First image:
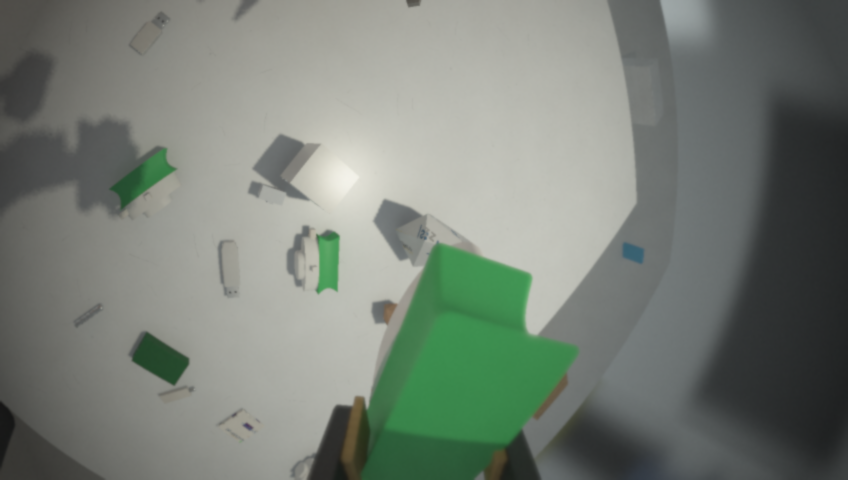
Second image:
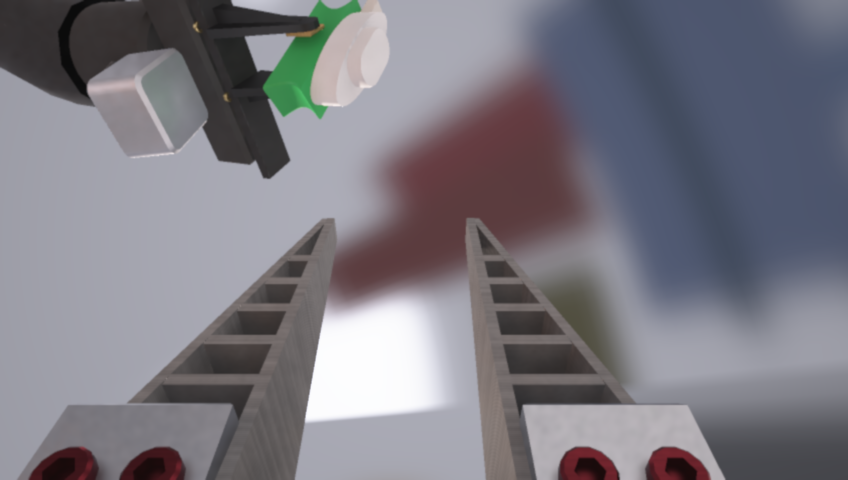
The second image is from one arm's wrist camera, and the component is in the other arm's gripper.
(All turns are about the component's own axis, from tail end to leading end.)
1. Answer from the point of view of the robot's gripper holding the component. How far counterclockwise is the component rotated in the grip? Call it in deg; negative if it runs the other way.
-20
